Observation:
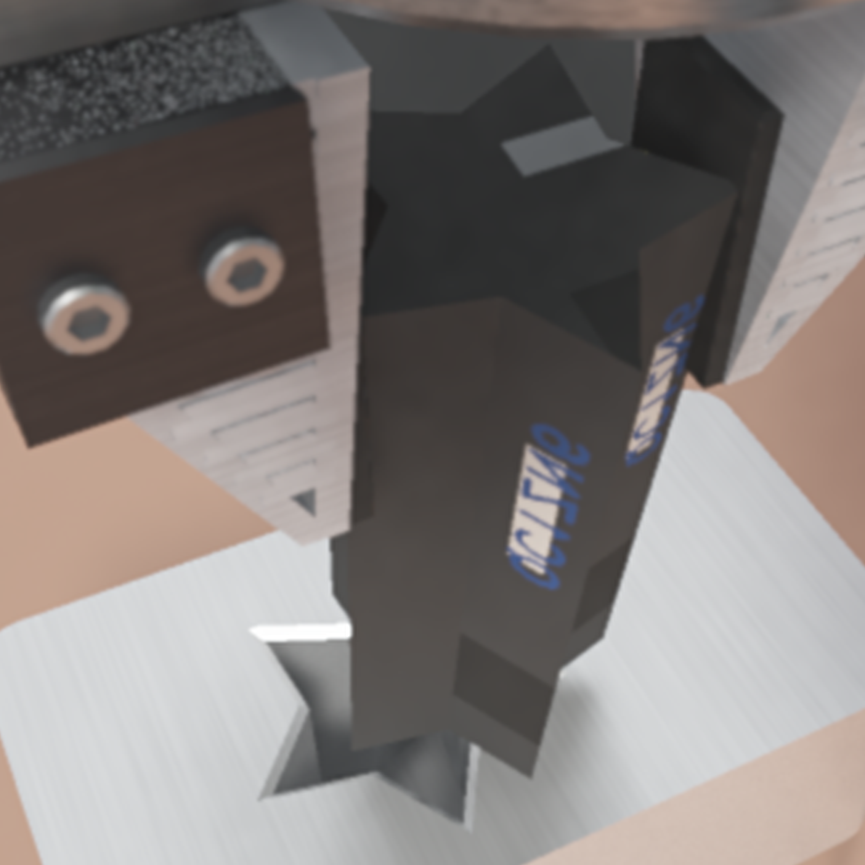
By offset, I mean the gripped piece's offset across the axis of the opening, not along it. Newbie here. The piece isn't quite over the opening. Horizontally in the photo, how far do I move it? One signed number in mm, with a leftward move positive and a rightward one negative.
+7.8 mm

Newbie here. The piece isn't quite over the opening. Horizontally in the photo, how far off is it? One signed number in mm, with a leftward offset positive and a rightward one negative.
-7.8 mm

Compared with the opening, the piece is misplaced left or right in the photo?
Right

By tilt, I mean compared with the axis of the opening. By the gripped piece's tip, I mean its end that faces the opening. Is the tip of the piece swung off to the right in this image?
No.

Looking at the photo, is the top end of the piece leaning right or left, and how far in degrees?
Right, 3°

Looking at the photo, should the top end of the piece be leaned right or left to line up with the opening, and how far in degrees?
Left, 3°

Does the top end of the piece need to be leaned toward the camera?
No

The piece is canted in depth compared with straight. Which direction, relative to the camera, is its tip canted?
Away from the camera

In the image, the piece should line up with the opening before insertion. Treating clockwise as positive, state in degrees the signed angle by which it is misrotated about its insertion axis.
-2°

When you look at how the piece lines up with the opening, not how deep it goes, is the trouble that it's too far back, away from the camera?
Yes
